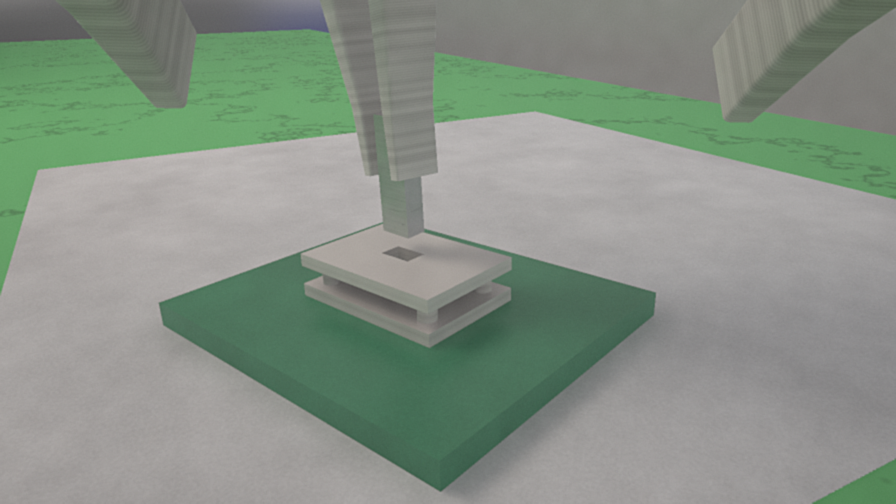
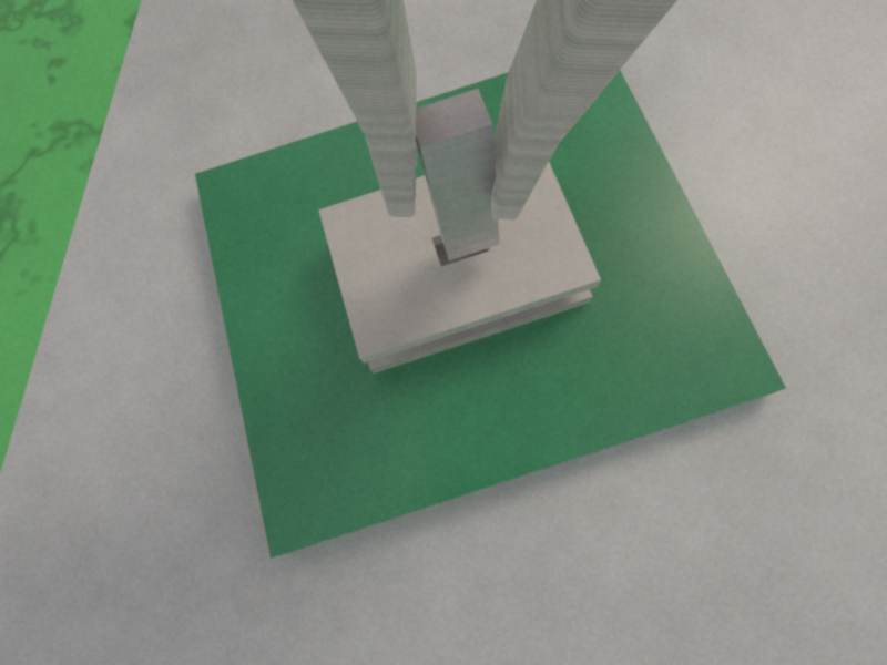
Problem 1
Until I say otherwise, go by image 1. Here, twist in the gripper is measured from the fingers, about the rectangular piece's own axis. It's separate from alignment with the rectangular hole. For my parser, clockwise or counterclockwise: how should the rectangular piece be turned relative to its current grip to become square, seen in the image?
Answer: clockwise
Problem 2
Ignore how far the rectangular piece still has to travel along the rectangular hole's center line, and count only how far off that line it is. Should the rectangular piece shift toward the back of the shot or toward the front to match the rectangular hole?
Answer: Toward the front
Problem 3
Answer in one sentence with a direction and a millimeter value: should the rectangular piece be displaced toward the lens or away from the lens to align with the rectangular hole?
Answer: It should be displaced 2.5 mm toward the lens.
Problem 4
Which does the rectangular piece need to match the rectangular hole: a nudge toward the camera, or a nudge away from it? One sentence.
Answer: It needs a nudge toward the camera.
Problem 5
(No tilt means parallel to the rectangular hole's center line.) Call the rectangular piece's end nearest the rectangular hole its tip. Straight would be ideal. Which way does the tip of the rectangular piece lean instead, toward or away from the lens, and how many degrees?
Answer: Away from the lens, 3°
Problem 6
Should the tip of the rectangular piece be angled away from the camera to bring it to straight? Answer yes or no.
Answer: no
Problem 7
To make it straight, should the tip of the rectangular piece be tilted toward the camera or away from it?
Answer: The tip should be tilted 3° toward the camera.
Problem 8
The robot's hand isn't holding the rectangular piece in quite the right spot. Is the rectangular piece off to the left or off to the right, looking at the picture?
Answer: It's off to the right.
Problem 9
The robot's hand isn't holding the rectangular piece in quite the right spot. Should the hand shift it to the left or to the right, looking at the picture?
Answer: It should shift it to the left.
